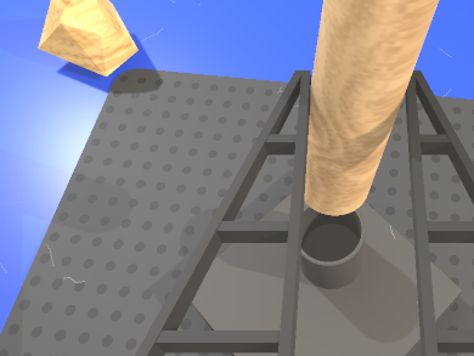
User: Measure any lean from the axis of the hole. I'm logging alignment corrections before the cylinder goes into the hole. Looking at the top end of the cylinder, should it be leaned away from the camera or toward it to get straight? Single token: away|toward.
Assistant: toward
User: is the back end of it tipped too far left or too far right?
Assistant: right
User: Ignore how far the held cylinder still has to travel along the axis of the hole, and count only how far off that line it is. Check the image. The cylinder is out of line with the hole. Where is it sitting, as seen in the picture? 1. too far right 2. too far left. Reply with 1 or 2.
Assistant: 1
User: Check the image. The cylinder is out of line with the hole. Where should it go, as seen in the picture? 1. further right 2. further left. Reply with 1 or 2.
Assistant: 2
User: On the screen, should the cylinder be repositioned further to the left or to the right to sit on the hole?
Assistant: It should be repositioned further to the left.
